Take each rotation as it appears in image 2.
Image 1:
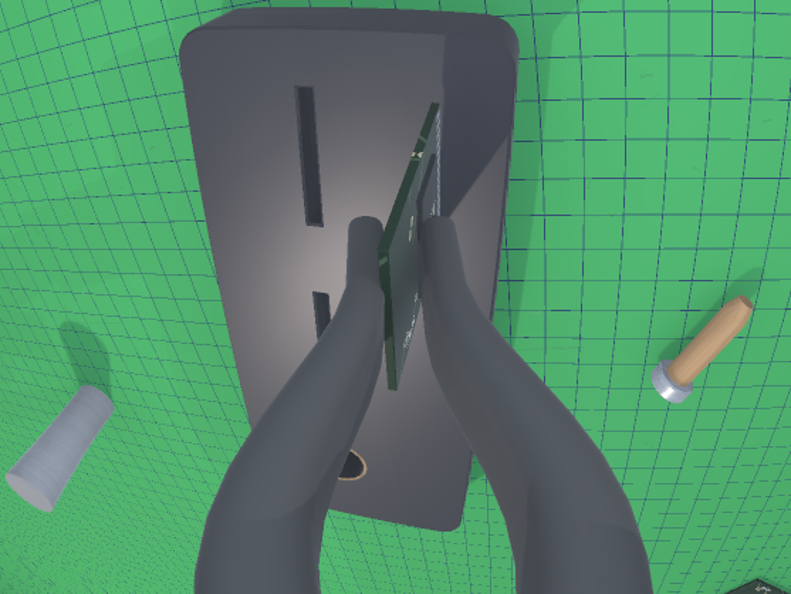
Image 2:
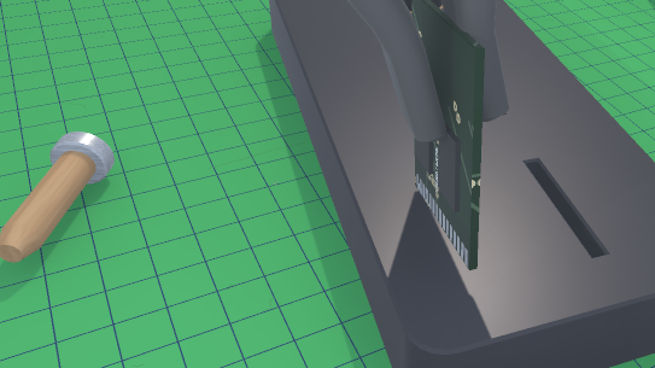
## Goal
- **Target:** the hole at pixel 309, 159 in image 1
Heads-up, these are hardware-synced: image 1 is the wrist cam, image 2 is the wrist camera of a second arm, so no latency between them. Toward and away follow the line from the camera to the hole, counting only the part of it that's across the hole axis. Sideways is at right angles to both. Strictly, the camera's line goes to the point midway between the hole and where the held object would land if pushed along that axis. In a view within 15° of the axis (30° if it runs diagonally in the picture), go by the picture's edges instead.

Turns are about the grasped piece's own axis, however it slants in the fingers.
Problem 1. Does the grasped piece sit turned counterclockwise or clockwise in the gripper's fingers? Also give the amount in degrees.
Counterclockwise, 4°

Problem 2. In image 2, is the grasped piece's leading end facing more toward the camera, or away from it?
Away

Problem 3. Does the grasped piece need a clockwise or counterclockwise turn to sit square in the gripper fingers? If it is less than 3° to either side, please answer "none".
Clockwise
